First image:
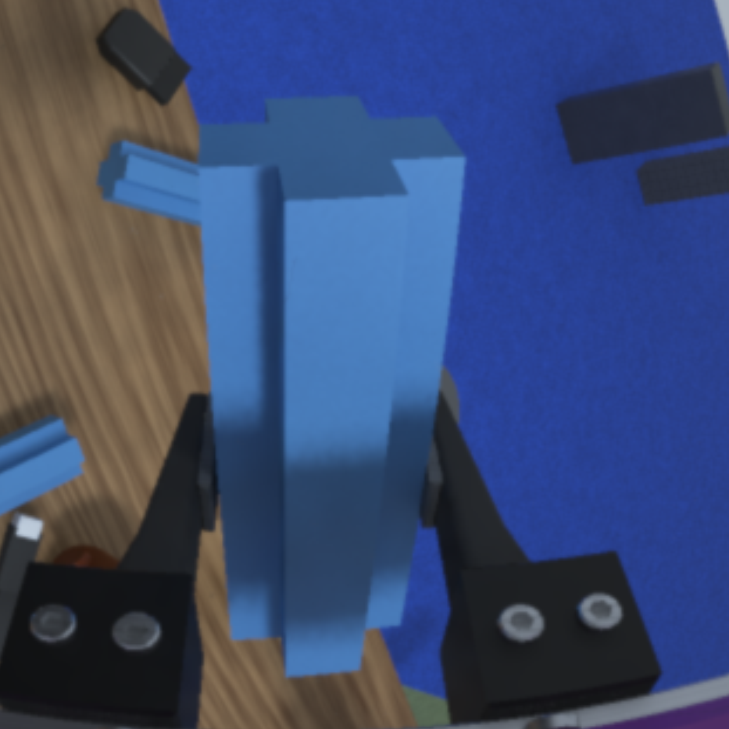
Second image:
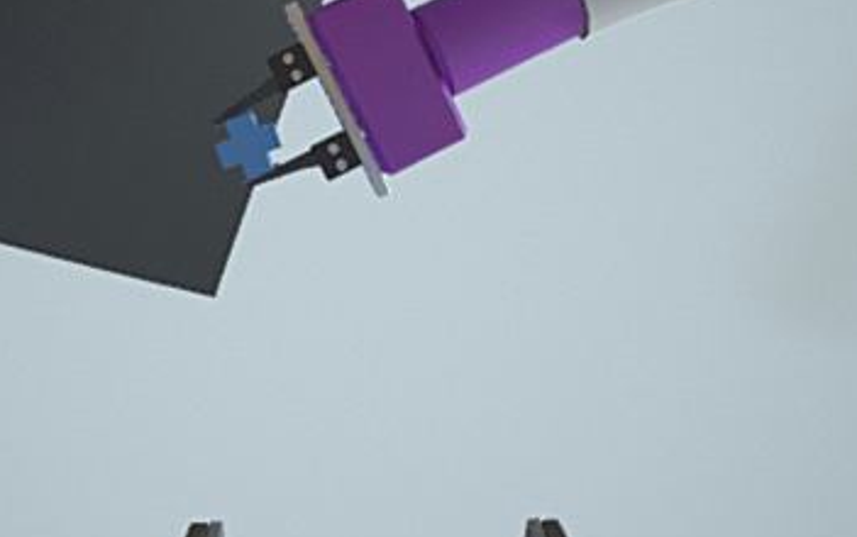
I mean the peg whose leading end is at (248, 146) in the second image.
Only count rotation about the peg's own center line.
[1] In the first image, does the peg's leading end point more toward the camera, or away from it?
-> away

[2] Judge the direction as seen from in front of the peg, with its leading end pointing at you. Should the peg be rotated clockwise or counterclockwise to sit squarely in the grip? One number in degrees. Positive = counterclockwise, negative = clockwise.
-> 5

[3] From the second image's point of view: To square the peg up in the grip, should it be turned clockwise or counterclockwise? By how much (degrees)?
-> 5° counterclockwise

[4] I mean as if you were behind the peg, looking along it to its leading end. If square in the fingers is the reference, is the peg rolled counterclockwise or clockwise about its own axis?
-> counterclockwise
